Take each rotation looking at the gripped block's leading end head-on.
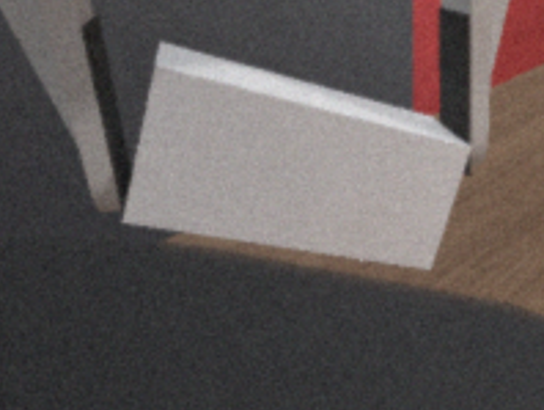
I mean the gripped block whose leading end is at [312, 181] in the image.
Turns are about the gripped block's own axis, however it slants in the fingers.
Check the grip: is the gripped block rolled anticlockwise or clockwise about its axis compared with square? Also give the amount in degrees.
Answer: 20° clockwise
